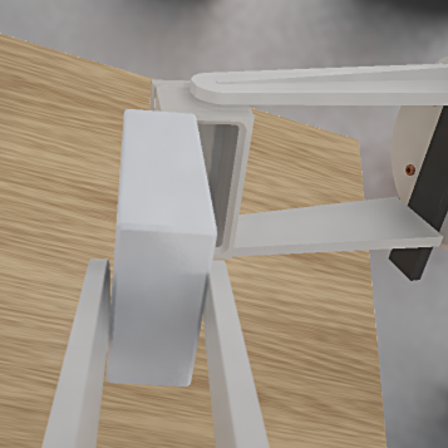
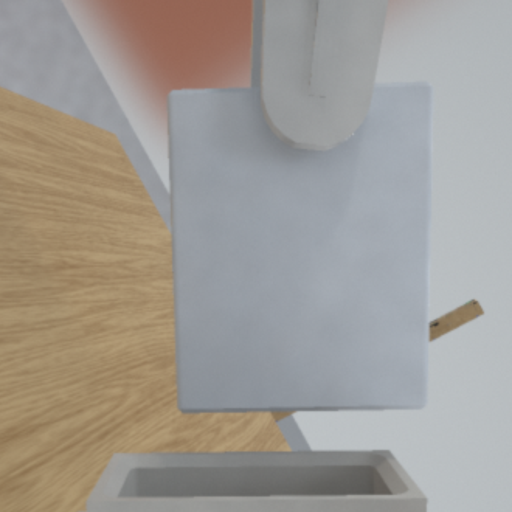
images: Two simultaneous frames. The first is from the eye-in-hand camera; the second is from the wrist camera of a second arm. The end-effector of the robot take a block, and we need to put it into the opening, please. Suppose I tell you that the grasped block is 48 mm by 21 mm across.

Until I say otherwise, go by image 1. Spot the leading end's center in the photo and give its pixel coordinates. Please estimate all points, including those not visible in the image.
(153, 180)
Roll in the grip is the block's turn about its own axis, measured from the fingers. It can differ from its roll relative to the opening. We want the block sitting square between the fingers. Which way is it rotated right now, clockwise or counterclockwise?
Right now it's rotated clockwise, by 5°.
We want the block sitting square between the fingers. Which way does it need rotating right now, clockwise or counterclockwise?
It needs rotating counterclockwise, by 5°.
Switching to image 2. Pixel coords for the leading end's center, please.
(298, 403)
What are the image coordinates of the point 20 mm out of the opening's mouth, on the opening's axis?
(253, 366)
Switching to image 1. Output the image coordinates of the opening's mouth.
(199, 192)
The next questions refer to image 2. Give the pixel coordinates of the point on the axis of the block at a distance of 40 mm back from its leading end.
(296, 202)
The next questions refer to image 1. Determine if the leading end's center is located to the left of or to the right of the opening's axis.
left
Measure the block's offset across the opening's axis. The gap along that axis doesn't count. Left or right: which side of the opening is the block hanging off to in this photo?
left
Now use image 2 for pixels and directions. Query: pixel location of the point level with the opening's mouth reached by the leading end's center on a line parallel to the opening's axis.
(298, 448)
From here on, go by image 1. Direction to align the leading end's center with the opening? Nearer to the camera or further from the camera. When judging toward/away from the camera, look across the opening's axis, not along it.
further
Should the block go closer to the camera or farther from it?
Farther
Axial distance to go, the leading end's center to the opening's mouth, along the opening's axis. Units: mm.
9.4 mm
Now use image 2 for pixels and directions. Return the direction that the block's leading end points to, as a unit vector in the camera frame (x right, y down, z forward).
[0.02, 0.99, 0.15]
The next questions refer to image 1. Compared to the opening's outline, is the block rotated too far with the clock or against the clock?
with
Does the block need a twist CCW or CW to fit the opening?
It needs a 2° twist CCW.
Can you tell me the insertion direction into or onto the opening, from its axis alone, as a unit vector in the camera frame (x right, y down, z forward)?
[-0.07, -0.50, 0.86]
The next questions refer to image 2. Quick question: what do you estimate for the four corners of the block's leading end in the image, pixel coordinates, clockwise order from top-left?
(190, 399), (402, 395), (422, 409), (182, 413)
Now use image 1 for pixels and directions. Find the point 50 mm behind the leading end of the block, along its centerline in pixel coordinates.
(156, 287)
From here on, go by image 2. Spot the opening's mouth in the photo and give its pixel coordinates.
(253, 473)
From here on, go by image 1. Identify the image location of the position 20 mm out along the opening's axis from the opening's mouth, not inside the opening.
(208, 226)
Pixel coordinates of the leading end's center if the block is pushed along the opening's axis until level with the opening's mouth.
(151, 166)
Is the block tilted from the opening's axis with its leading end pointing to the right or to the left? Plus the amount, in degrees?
right, 3 degrees
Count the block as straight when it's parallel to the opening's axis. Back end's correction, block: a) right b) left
a
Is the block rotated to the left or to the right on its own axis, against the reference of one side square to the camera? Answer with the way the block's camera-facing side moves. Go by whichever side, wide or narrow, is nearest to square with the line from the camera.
right
